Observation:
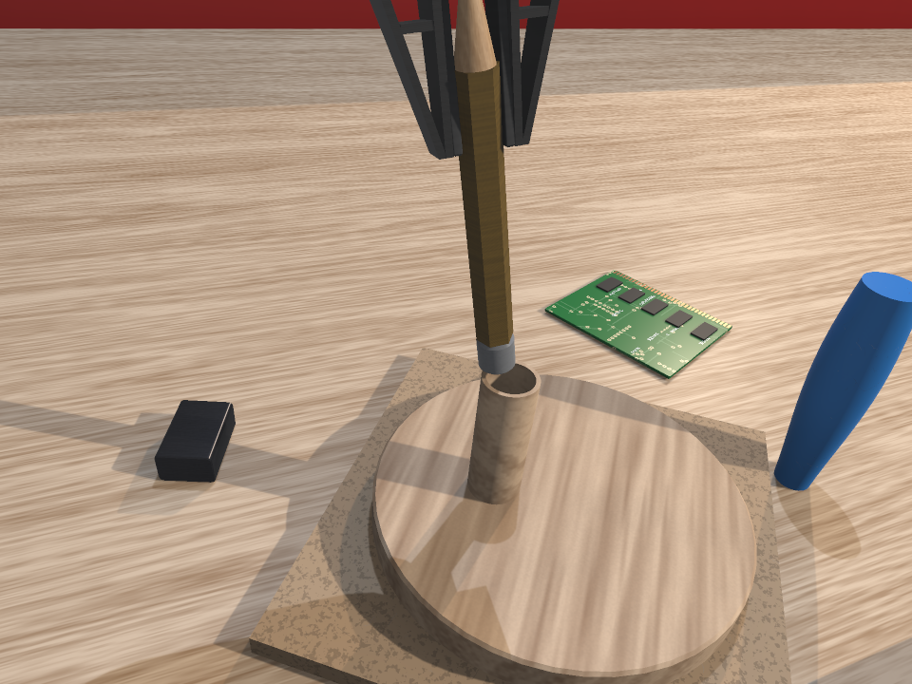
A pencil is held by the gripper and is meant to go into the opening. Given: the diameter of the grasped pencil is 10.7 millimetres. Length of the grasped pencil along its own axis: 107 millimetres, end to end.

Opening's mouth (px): (511,377)
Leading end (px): (497,364)
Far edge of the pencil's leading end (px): (498,354)
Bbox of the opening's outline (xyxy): [486, 362, 536, 394]
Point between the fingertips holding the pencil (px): (479,148)
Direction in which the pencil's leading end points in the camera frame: [0.09, 0.77, 0.63]
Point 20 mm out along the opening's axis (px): (520,320)
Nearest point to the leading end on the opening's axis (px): (511,372)
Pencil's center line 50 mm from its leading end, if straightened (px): (520,204)
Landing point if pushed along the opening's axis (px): (496,369)
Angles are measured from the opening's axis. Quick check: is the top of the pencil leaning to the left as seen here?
Yes.
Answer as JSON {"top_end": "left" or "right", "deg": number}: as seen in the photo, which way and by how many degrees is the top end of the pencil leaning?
{"top_end": "left", "deg": 9}
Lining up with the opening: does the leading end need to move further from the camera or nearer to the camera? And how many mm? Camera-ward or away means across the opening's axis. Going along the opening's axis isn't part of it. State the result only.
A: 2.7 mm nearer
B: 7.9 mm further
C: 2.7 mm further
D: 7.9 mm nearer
A
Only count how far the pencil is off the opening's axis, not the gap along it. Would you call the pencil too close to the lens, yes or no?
No
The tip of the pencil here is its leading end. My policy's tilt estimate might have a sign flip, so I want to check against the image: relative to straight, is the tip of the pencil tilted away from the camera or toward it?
The tip is tilted away from the camera.
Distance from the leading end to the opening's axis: 5.3 mm
